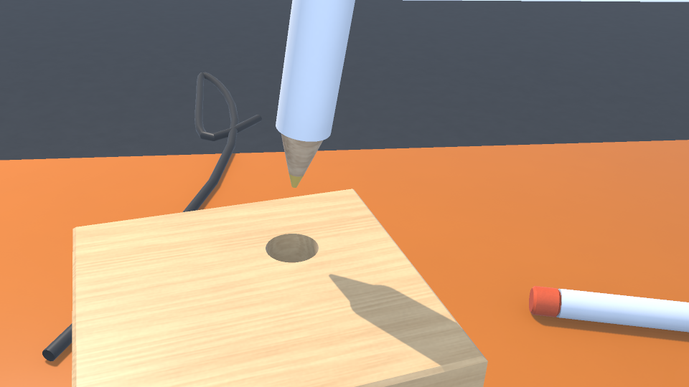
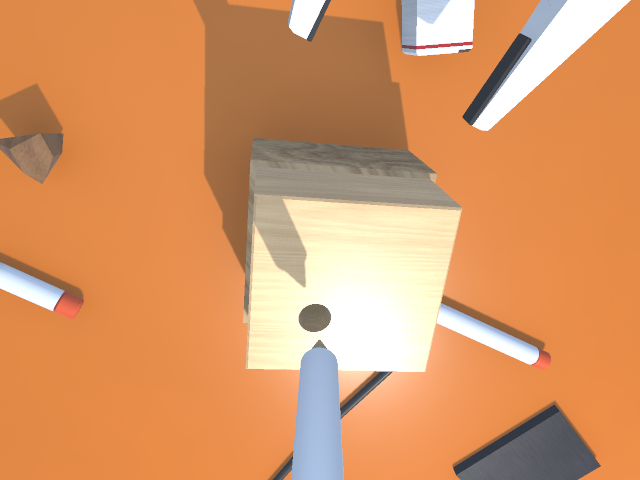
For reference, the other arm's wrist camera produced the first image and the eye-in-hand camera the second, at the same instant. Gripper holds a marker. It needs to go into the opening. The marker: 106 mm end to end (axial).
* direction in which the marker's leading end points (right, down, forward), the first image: [-0.18, 0.85, 0.50]
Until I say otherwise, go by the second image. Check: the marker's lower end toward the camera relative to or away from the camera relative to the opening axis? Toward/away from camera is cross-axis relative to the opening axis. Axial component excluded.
toward
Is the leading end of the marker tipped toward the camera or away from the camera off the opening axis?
away
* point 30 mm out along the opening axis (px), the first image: (291, 127)
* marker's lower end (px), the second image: (319, 341)
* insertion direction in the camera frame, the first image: [-0.04, 0.88, 0.47]
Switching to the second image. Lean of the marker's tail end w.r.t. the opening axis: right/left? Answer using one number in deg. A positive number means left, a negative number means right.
5
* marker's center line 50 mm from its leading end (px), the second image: (317, 446)
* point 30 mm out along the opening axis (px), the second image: (323, 369)
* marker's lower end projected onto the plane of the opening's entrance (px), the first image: (294, 250)
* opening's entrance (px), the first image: (292, 247)
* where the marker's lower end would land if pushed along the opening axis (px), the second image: (315, 314)
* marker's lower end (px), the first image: (294, 186)
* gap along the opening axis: 16.7 mm
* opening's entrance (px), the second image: (314, 318)
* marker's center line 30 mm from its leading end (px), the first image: (315, 54)
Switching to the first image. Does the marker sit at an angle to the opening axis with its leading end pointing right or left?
left
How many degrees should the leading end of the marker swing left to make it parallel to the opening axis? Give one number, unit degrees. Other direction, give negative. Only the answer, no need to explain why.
-8
